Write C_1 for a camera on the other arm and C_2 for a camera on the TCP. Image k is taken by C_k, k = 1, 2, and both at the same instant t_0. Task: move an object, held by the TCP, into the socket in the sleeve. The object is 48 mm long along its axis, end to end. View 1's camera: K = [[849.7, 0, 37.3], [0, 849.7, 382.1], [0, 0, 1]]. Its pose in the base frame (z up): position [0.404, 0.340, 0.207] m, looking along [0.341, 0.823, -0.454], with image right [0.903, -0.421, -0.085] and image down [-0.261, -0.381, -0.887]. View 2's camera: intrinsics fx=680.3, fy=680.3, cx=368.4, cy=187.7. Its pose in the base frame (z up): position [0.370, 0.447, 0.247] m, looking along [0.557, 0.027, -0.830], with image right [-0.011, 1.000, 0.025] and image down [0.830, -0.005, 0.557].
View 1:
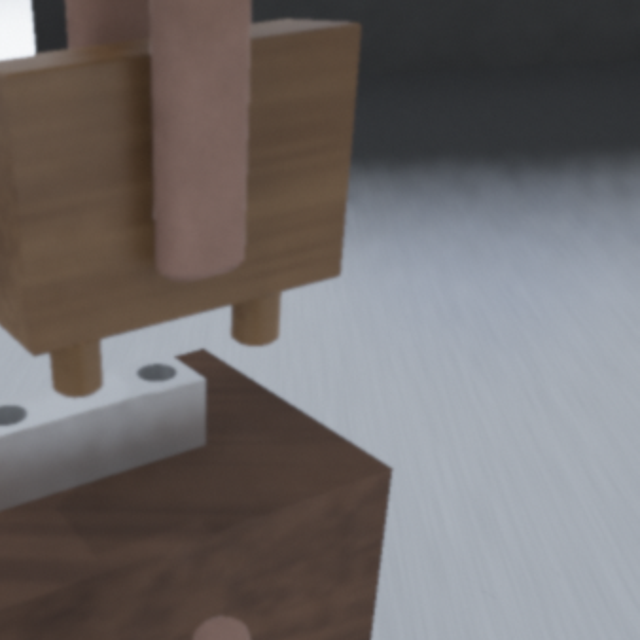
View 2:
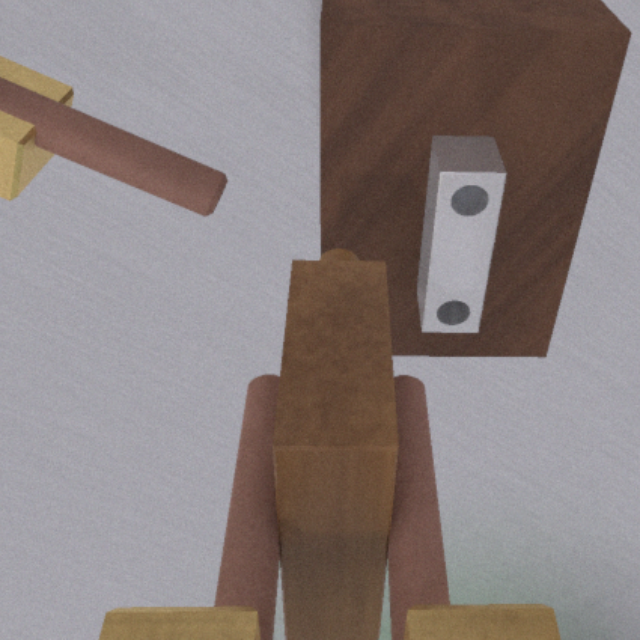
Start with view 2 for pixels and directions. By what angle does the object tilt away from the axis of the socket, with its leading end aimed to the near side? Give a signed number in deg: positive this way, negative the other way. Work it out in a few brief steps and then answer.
If it were straight, the object would be seen about 45° from end-on
It's seen about 45° from end-on
Its tail end leans 45 - 45 = 0°
Answer: 0
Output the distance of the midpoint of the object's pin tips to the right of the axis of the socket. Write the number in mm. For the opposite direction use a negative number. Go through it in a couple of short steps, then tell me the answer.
Leading end at [337, 323], socket at [461, 260]
Gap along the axis ≈ 17.3 mm
Pushed straight in, it lands at [338, 268]
Its miss has a component of 122.4 px left
Scale that way ≈ 4.41 px/mm
Offset = 122.4 / 4.41 = 27.8 mm
Answer: -27.8
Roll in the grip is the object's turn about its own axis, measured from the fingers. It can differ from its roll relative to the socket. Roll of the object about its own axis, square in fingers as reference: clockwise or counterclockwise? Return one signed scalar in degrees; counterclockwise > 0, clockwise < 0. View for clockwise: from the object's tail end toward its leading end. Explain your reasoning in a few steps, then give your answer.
Across its leading end, its midline runs from [319, 323] to [356, 324]
Square in the fingers, that would run from [319, 323] to [356, 324]
So it's rolled about 0°
Answer: 0
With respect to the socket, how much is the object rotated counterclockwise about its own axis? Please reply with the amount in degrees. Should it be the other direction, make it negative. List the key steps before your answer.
Across its leading end, its midline runs from [319, 323] to [356, 324]
Matched to the socket, that would run from [319, 323] to [356, 324]
So it's rolled about 0°
Answer: 0
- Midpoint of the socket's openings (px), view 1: [84, 393]
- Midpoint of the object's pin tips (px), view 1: [169, 362]
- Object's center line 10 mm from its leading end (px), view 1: [168, 304]
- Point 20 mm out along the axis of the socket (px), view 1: [77, 298]
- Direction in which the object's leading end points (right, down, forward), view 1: [0.08, 0.89, 0.45]
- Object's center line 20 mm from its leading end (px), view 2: [336, 403]
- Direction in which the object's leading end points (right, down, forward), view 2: [-0.03, -0.56, 0.83]
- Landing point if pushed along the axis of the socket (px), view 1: [171, 453]
